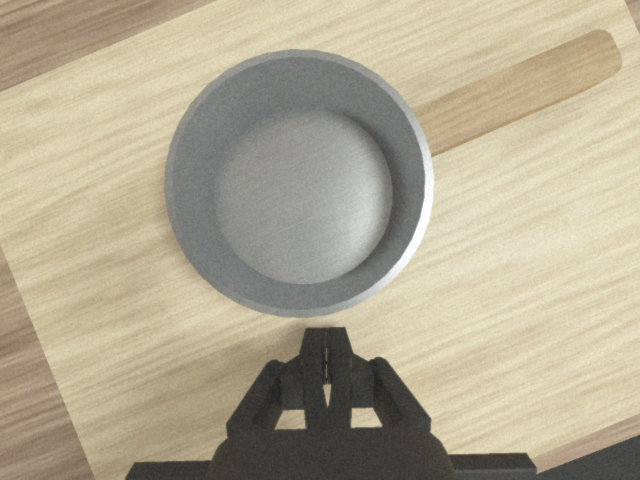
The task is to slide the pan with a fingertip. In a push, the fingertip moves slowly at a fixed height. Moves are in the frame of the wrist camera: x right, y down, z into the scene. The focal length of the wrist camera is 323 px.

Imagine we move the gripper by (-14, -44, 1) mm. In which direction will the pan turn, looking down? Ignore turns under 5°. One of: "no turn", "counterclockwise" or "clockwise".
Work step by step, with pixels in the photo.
The push goes from (325, 342) to (299, 258).
In the photo, it goes mostly up.
The center of mass is at (317, 185).
The push's line passes left of the center of mass.
Pushing up, left of the center of mass, turns it clockwise.
Answer: clockwise
